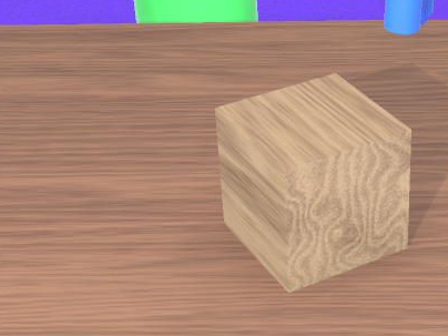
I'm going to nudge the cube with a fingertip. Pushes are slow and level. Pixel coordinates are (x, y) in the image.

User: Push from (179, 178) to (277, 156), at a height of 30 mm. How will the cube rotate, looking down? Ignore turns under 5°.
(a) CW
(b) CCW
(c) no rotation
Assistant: a
